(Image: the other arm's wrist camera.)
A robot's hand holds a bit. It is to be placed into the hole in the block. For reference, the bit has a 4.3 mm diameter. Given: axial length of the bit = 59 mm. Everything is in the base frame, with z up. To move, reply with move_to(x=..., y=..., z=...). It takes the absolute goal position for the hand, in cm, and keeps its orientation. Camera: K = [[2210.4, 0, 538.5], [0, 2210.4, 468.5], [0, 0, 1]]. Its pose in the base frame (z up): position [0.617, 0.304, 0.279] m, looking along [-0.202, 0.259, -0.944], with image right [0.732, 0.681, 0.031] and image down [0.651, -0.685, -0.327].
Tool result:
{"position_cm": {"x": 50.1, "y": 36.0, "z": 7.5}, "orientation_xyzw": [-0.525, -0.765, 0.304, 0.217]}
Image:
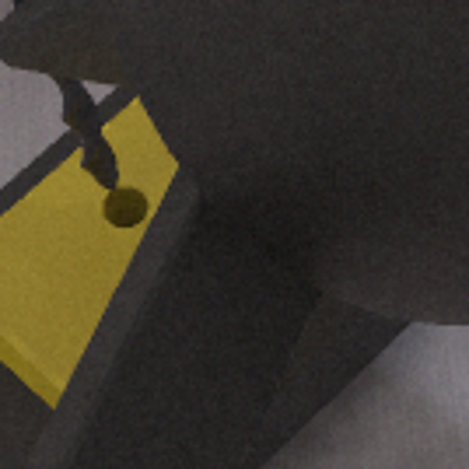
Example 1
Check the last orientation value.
[-0.525, -0.765, 0.304, 0.217]

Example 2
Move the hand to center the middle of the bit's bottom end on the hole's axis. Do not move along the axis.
move_to(x=50.2, y=36.1, z=7.5)

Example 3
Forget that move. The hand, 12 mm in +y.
move_to(x=50.1, y=37.2, z=7.5)
